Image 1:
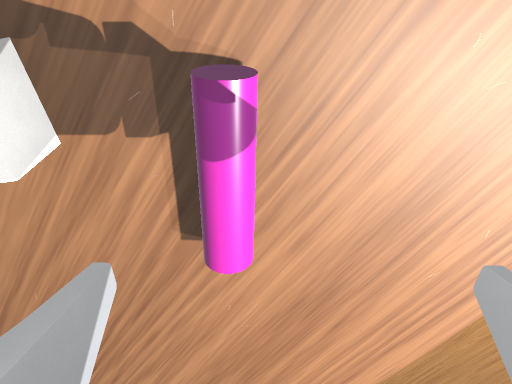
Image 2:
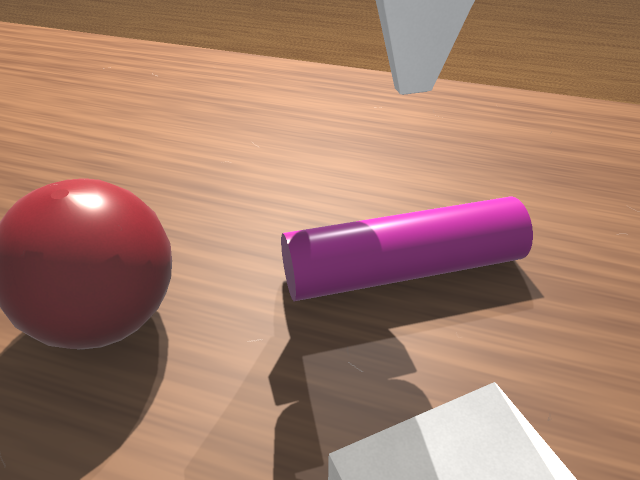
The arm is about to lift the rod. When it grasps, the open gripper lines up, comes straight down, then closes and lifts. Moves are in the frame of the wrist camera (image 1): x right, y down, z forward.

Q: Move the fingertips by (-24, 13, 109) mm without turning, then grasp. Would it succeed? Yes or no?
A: Yes
